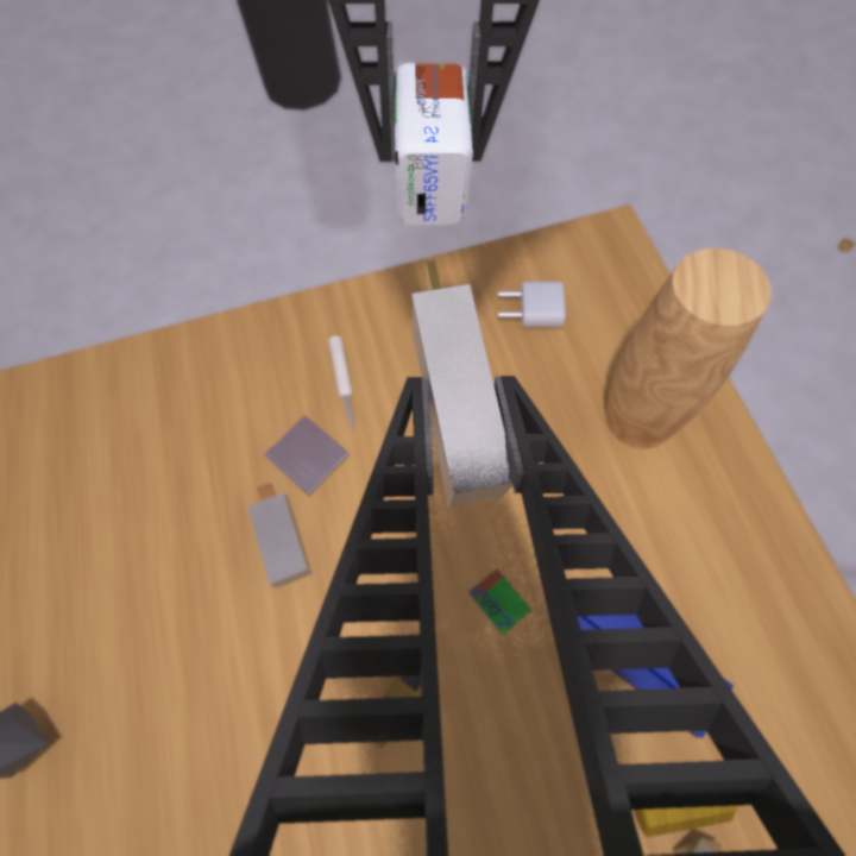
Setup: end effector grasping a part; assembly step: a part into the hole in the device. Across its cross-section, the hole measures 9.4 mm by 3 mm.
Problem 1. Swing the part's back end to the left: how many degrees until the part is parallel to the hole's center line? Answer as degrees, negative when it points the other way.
9
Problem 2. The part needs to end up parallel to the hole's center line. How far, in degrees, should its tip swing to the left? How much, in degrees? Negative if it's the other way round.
-9
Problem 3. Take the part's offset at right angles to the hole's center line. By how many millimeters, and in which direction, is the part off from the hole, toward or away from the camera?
2.9 mm toward the camera
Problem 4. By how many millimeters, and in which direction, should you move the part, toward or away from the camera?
2.9 mm away from the camera
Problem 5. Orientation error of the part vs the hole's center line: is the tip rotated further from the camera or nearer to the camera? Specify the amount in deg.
nearer, 7°
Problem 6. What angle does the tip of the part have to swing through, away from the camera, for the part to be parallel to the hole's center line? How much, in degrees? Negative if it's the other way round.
7
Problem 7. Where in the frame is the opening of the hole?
(421, 204)
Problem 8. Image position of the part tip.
(429, 267)
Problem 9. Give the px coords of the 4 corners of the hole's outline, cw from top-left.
(416, 193), (426, 193), (425, 214), (416, 214)
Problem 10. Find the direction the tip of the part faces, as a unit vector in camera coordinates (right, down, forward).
[-0.19, -0.95, 0.25]
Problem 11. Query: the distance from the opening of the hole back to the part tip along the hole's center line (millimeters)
25.6 mm
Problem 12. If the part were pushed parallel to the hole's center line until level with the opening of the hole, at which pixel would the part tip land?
(427, 197)
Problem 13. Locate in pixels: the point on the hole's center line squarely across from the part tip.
(423, 274)
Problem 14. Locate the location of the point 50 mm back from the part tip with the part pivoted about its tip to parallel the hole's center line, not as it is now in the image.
(435, 429)
